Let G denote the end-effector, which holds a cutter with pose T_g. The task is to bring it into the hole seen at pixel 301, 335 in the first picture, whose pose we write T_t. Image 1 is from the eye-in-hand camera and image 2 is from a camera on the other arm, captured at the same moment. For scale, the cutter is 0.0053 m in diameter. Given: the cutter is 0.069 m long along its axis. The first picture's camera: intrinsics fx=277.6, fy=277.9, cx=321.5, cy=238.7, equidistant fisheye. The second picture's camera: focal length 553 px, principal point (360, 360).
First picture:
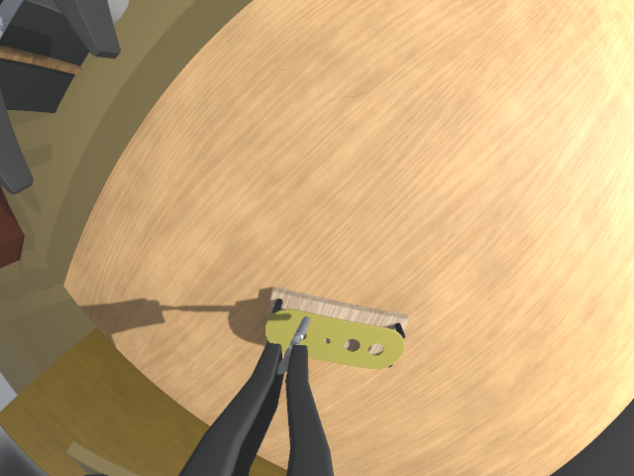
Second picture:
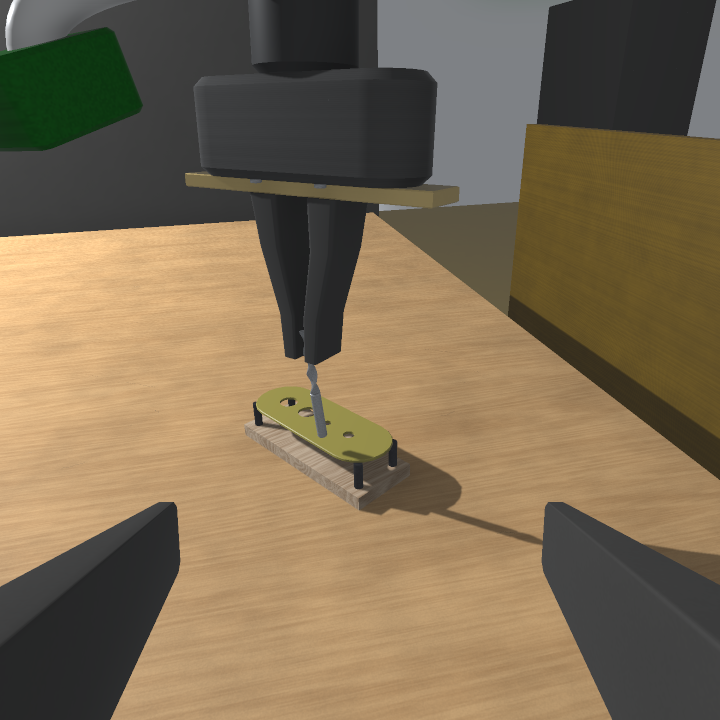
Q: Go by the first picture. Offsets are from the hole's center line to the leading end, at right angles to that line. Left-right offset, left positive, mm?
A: -1 mm
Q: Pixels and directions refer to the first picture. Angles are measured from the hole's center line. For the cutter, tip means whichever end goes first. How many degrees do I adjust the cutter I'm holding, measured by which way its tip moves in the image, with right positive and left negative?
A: -5.7°
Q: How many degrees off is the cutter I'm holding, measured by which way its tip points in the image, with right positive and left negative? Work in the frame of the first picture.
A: 5.7°
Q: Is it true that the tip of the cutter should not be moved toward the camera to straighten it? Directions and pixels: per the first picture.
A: No
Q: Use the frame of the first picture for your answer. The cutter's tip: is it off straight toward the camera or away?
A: Away, by 11.5°.
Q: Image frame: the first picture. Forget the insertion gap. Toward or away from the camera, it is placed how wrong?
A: Too much toward the camera
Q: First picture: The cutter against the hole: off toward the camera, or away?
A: toward the camera
